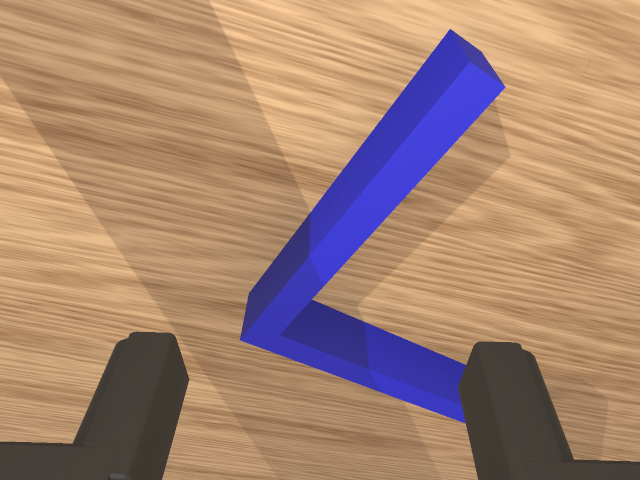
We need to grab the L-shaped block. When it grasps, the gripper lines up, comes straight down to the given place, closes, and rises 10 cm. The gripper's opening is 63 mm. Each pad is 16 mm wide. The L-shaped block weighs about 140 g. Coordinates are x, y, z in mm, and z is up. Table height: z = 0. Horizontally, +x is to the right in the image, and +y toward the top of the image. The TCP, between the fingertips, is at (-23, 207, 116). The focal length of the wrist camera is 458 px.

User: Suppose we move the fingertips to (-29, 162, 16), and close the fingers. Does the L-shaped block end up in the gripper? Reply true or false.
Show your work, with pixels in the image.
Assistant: Open fingertips: (246, 227) and (385, 230)
Their height above the table: 16 mm
Way in: clear.
The fingers overlap it by 16 mm from their tips.
Width at the pads: 25 mm
Once gripped, the pads press on it head-on.
Weight: about 140 g
Center of mass: (361, 293), 45 mm horizontally from the middle of where it's gripped
The pads can hold that.
Answer: true

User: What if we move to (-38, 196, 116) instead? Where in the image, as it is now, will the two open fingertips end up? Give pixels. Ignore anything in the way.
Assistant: (134, 383) and (395, 391)

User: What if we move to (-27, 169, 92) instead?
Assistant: (215, 362) and (413, 367)

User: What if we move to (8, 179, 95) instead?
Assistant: (322, 352) and (535, 358)

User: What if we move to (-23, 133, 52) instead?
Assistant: (253, 331) and (398, 335)

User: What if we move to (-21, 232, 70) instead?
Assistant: (219, 154) and (457, 160)

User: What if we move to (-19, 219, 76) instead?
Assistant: (227, 207) and (458, 213)
